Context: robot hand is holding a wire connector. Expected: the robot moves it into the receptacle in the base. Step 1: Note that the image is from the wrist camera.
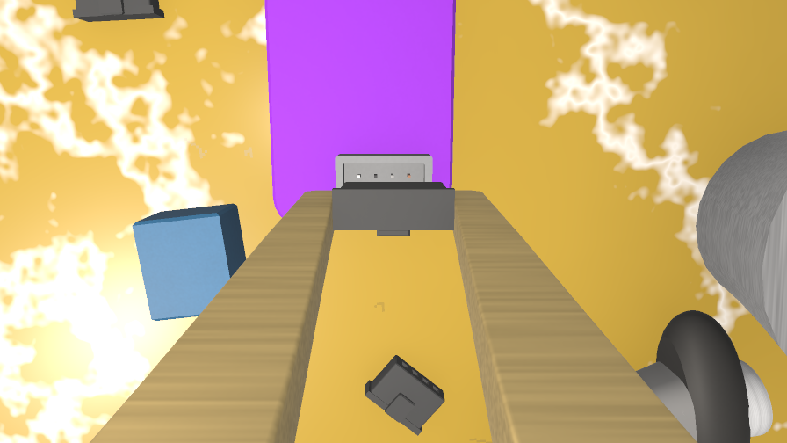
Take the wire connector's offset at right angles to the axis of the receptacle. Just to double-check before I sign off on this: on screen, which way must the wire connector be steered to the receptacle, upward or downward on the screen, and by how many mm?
Upward, 1.4 mm
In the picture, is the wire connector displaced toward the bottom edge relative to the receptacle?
Yes
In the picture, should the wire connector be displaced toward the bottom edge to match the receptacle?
No
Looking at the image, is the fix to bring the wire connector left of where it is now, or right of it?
The fix is to bring it left.
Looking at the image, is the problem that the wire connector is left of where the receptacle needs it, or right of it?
It's right of it.
